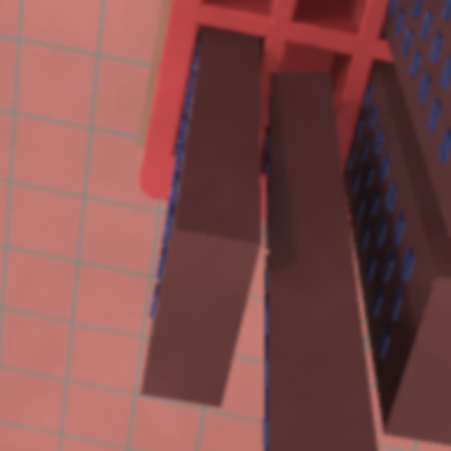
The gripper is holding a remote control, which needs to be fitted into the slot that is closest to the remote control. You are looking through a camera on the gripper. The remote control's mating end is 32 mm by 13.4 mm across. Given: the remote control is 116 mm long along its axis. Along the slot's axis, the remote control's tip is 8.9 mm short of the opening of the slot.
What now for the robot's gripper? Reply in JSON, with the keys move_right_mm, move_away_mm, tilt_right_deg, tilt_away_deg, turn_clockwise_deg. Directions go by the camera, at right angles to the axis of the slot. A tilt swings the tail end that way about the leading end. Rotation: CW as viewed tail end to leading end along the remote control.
{"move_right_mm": 1.6, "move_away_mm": -1.0, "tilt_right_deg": 1, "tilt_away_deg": -2, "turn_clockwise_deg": 12}

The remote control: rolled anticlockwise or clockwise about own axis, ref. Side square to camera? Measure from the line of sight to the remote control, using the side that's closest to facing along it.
Clockwise

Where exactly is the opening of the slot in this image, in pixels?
(303, 116)

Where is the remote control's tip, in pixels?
(298, 136)

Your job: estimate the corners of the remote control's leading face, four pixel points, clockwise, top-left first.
(269, 72), (330, 72), (325, 197), (268, 196)

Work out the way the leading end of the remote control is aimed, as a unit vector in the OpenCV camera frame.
[0.01, -0.45, 0.89]

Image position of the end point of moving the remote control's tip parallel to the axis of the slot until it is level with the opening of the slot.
(297, 120)
